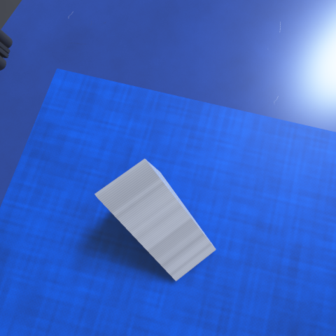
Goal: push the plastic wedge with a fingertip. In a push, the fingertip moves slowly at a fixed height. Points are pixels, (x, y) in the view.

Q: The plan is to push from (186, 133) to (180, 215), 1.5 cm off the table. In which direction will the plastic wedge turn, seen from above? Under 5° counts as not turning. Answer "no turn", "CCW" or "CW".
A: CW
